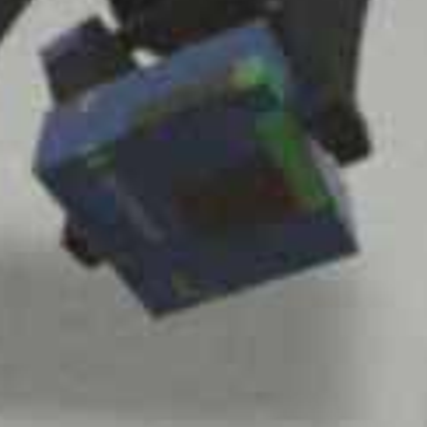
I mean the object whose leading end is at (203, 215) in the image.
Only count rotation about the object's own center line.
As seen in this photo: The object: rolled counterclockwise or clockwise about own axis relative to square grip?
Clockwise
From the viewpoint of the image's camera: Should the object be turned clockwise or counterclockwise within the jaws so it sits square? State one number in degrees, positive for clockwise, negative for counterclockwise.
-8
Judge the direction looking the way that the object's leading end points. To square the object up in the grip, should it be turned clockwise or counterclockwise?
Clockwise
